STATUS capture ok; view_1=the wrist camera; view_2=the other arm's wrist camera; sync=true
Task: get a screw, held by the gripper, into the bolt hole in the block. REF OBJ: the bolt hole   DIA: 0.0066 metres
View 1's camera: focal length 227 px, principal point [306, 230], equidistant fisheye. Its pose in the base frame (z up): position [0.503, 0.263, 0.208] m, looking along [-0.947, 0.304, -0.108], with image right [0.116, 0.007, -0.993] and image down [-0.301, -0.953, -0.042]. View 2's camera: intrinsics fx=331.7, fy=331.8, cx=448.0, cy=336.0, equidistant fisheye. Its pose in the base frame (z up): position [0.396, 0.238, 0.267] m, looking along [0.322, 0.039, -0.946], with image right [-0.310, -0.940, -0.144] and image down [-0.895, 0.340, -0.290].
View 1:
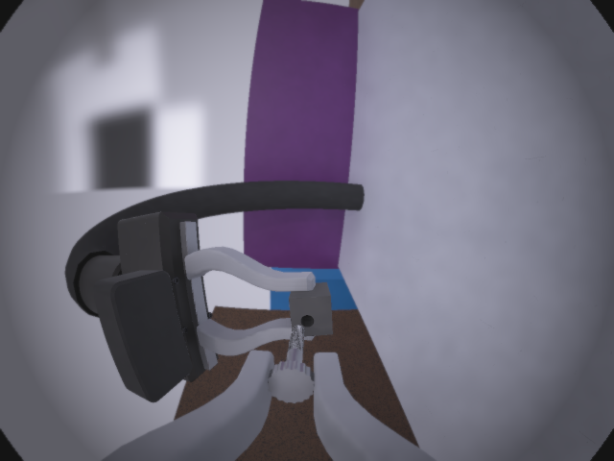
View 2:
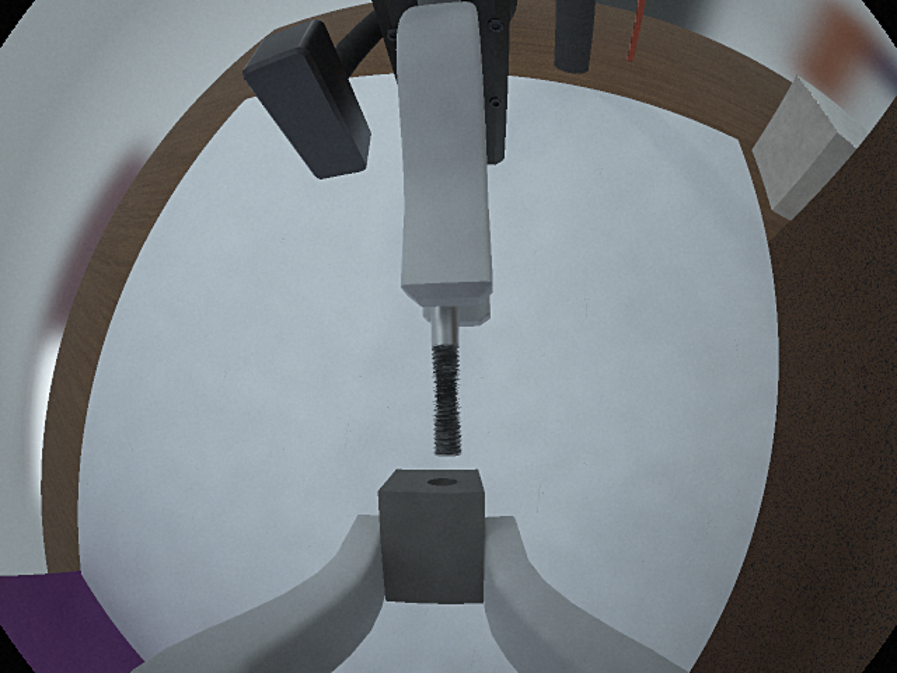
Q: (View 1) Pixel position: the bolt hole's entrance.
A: [307, 321]

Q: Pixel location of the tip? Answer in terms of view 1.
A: [298, 330]

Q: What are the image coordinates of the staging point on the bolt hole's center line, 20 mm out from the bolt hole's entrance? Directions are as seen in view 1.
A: [306, 340]

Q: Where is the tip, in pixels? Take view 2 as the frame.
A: [448, 454]

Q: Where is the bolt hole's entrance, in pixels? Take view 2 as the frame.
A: [442, 481]

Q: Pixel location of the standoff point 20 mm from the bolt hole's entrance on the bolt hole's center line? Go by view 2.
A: [441, 392]

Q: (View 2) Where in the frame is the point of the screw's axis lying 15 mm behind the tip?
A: [446, 381]

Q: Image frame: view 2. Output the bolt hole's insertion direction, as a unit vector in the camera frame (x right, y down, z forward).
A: [0.01, 0.98, -0.17]

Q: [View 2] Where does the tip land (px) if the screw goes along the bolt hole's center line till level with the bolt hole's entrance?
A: [448, 487]

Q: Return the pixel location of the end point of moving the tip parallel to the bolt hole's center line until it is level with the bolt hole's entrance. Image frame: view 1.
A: [298, 324]

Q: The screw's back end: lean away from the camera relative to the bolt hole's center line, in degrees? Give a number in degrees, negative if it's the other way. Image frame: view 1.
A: -1

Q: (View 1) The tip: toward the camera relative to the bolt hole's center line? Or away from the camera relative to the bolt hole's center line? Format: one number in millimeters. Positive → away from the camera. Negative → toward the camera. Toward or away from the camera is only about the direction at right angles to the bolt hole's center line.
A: 2.1

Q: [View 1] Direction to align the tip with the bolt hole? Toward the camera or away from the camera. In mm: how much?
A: Toward, 2.1 mm

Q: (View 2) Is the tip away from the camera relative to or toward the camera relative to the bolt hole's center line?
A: Toward

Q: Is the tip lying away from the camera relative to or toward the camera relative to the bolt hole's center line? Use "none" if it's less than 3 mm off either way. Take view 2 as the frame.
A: Toward
